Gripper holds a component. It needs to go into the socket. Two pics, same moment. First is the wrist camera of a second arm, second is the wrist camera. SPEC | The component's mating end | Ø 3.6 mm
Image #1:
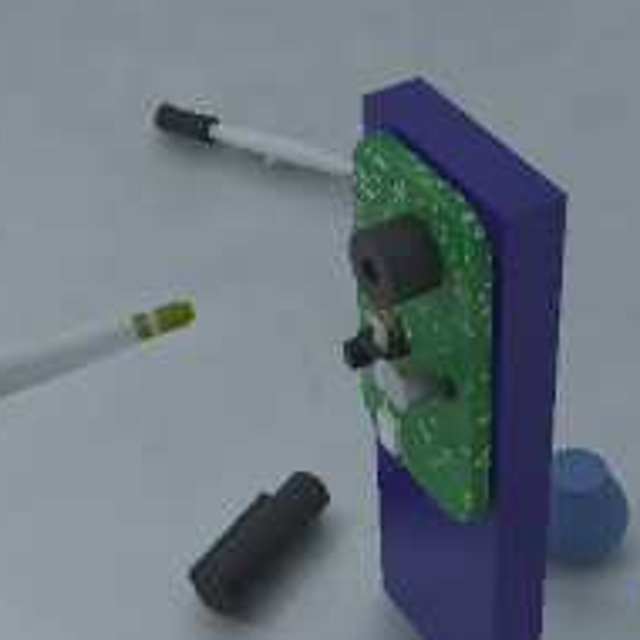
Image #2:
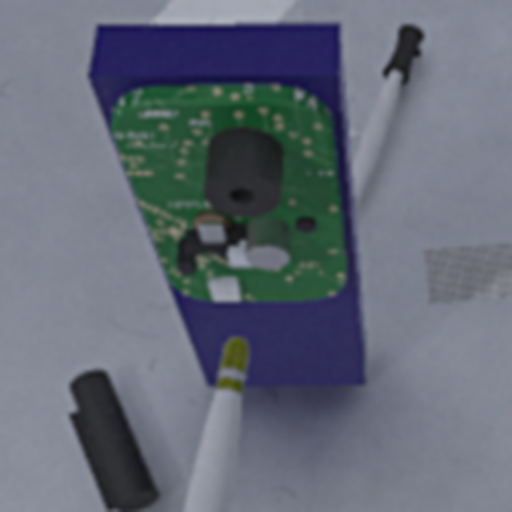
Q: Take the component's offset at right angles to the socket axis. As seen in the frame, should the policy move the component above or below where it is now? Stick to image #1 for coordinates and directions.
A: Below
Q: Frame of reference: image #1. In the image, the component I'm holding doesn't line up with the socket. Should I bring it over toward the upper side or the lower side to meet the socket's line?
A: lower
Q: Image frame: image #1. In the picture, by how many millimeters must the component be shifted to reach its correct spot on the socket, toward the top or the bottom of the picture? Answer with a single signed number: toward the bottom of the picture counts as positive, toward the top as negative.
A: +3.8 mm
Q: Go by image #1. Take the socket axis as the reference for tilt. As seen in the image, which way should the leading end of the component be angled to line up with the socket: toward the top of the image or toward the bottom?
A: top
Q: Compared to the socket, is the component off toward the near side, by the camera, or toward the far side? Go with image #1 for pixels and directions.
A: Toward the near side, 6.4 mm.
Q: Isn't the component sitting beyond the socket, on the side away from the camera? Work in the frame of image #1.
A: No
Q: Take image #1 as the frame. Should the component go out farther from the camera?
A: Yes
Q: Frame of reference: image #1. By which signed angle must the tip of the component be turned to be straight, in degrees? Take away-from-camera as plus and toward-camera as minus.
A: +6°
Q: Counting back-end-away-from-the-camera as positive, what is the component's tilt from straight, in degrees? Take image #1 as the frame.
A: 6 degrees
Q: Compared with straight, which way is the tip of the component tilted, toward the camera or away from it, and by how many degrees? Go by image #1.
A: Toward the camera, 6°
